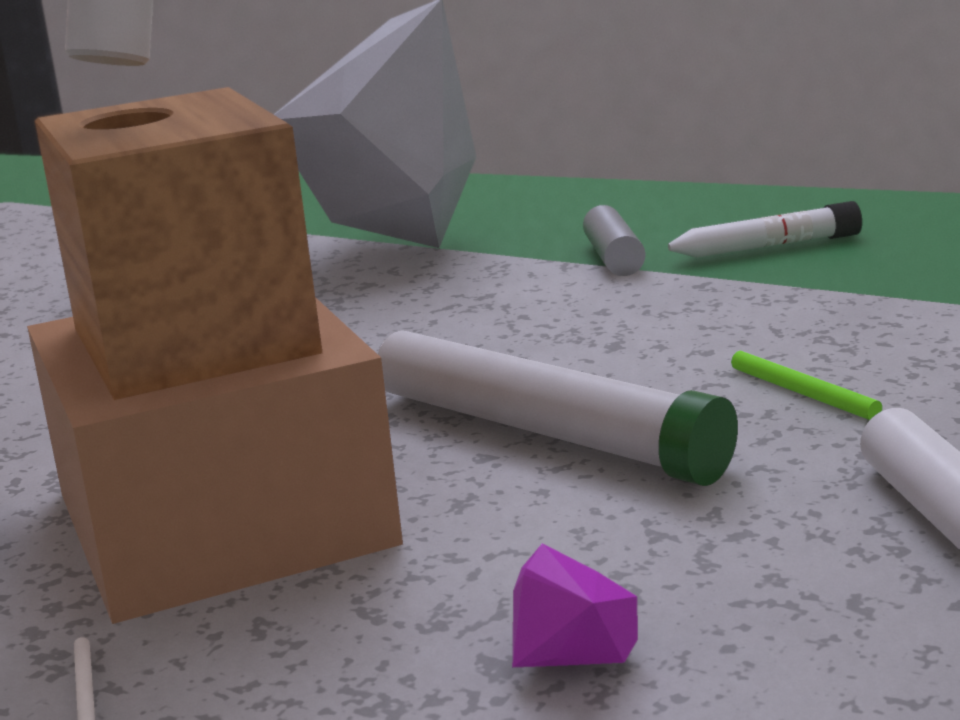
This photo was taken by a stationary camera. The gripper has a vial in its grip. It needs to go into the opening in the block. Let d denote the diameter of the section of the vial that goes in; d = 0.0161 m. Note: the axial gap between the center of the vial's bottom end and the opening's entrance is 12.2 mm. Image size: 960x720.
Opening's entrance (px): [126, 118]
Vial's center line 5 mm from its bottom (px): [108, 34]
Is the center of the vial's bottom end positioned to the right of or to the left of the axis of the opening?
Left
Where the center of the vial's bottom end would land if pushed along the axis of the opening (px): [117, 121]
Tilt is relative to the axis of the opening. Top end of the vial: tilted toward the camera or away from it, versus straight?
Away
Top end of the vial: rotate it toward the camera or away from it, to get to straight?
Toward
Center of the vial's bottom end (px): [107, 60]
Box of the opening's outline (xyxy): [82, 108, 169, 128]
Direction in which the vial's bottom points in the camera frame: [-0.08, 1.00, 0.06]
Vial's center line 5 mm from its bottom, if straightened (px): [102, 34]
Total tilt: 19.8°
